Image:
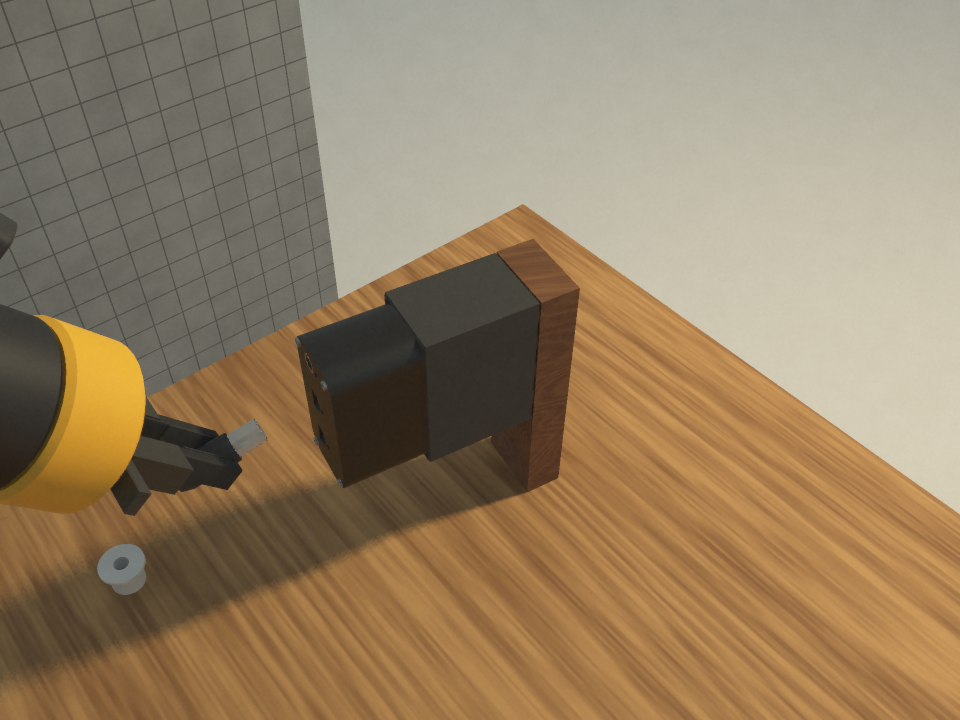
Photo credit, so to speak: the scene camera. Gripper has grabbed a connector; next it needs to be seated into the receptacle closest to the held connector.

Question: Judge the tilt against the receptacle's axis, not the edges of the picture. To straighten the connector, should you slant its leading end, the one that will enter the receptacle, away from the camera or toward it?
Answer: away
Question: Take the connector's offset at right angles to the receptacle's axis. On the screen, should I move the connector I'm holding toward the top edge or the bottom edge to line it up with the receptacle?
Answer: top
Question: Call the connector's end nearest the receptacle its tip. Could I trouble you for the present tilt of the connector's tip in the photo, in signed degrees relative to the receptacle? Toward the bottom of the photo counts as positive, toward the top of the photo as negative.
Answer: -10°
